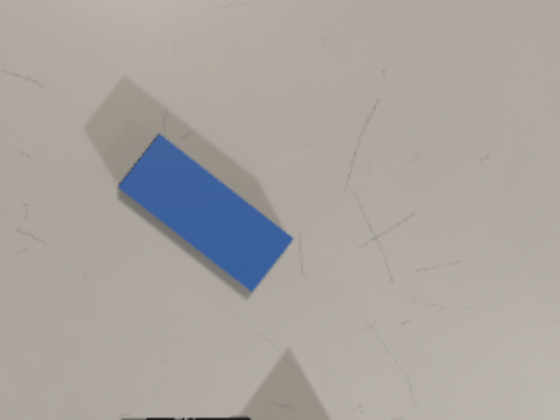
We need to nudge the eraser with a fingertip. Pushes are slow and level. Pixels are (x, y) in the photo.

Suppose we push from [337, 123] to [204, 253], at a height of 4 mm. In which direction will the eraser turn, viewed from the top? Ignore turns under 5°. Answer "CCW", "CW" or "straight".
CW
